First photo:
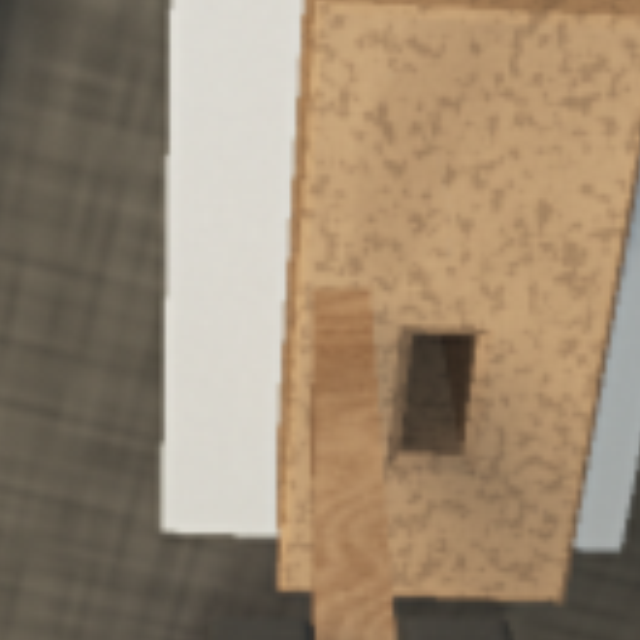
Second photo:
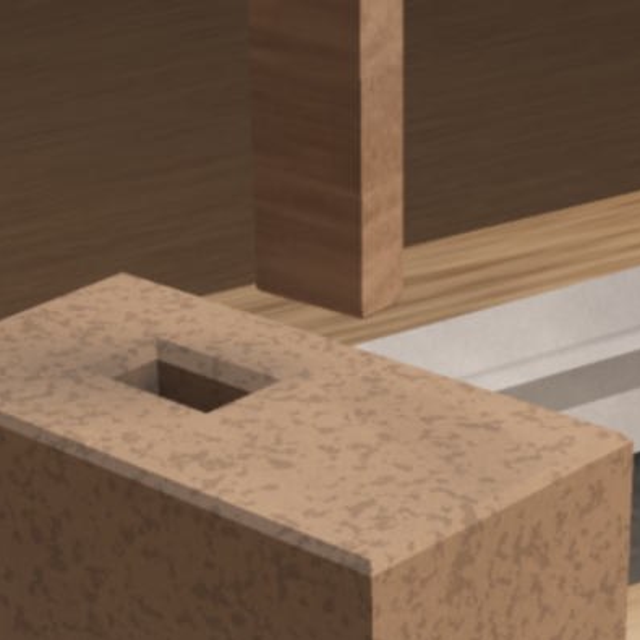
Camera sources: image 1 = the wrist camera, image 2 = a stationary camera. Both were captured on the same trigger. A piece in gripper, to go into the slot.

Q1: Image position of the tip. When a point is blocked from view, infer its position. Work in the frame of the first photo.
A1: (340, 348)
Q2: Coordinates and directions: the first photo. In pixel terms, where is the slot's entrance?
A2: (438, 401)
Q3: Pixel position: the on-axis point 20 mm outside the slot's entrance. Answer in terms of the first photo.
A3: (452, 484)
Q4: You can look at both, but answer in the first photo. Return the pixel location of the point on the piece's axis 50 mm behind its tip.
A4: (348, 586)
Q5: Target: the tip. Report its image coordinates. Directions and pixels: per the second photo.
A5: (328, 297)
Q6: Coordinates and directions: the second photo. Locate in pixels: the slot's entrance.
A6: (180, 374)
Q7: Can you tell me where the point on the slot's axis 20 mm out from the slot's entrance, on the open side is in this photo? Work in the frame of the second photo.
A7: (170, 195)
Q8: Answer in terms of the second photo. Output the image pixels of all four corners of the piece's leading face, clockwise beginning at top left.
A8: (261, 291), (296, 276), (396, 303), (362, 319)
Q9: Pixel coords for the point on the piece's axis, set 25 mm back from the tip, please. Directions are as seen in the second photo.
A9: (325, 64)
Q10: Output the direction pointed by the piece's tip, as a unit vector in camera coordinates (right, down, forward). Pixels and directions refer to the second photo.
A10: [0.08, 0.88, 0.47]
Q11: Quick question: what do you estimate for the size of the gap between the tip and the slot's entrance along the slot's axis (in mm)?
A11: 7 mm
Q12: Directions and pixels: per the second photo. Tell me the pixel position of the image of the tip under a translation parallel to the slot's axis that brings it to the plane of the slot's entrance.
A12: (329, 358)
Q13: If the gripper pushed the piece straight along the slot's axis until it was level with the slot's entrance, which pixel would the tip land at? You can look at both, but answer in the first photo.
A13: (338, 322)
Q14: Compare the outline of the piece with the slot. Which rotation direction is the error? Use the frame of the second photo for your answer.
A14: Counterclockwise
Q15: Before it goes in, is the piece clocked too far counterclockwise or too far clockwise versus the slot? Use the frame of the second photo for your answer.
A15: counterclockwise
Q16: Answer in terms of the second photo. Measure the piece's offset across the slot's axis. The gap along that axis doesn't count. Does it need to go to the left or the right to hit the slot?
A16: left
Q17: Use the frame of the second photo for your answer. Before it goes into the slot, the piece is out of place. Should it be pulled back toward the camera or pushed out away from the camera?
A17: Pulled back
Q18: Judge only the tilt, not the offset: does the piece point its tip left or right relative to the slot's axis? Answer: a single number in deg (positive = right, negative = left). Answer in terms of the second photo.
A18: -1
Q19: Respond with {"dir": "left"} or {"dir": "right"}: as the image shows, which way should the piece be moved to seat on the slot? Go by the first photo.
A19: {"dir": "right"}
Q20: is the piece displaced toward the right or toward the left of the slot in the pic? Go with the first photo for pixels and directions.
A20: toward the left
